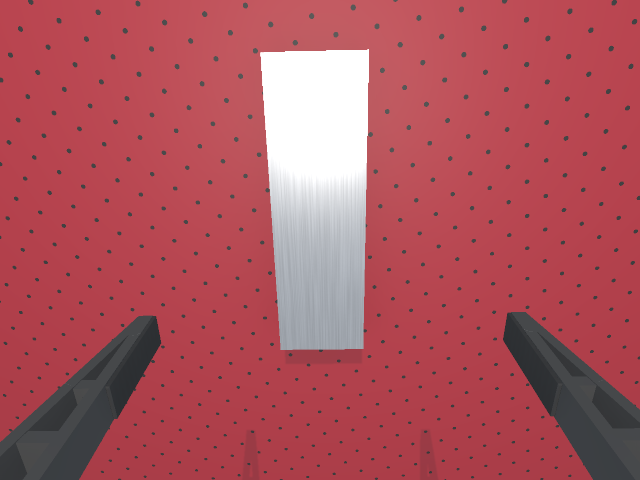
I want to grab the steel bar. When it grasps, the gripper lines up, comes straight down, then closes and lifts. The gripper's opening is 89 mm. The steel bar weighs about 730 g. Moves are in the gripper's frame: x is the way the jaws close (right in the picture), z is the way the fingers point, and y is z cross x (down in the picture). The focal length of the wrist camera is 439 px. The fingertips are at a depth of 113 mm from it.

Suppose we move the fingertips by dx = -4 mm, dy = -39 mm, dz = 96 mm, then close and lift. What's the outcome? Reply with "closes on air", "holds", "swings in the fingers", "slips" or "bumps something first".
swings in the fingers

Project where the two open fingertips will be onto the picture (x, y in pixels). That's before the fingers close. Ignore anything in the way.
[213, 124] and [422, 120]

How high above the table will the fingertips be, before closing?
9 mm

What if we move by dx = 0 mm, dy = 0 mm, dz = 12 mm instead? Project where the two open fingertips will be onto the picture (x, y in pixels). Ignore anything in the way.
[174, 305] and [488, 301]
